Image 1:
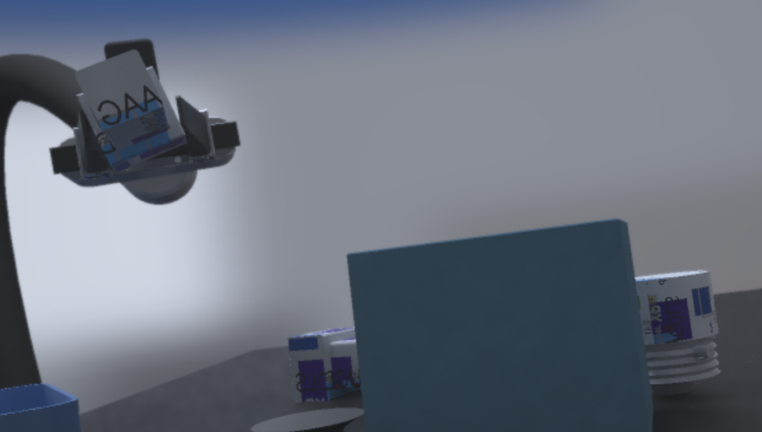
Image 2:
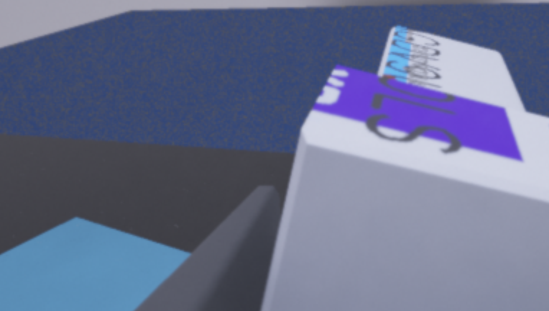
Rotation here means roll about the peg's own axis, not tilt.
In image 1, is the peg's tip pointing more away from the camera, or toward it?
Toward
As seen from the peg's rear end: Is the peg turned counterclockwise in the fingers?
No
